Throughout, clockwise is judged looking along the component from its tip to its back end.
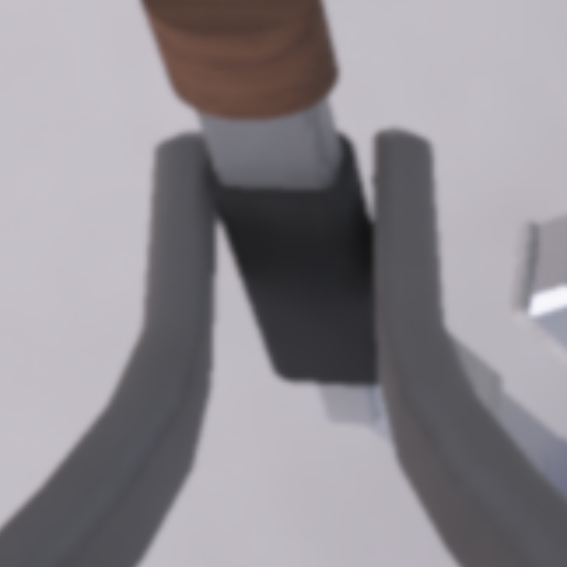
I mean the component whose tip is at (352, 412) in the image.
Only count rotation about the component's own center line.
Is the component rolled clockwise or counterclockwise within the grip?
counterclockwise
